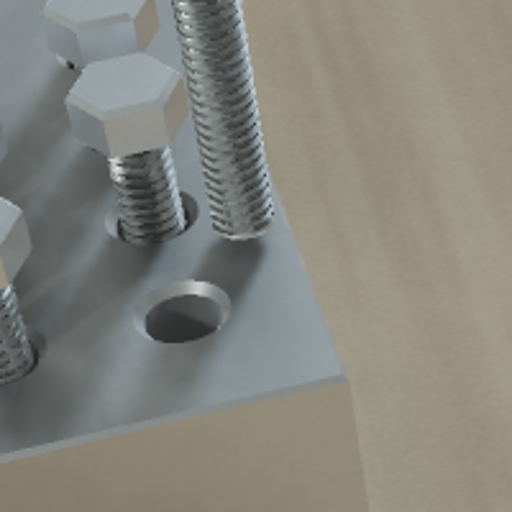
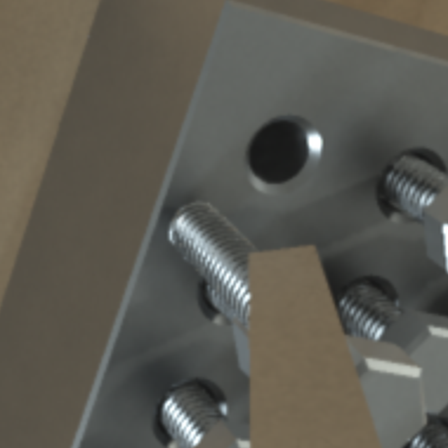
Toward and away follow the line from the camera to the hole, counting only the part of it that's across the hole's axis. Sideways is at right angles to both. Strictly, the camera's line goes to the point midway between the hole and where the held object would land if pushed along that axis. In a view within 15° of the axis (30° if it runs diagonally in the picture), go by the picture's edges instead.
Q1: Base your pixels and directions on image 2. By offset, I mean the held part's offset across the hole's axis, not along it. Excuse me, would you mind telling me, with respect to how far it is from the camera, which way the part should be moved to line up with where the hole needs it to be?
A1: Farther from the camera
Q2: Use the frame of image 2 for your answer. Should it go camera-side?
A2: No.
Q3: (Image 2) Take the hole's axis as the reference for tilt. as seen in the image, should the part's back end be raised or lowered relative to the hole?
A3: it should be raised.
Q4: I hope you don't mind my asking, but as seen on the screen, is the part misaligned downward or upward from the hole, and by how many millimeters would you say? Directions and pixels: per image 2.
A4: Downward, 12 mm
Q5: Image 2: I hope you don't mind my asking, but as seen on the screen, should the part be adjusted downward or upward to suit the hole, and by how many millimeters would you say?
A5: Upward, 12 mm
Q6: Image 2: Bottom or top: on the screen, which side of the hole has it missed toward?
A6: bottom
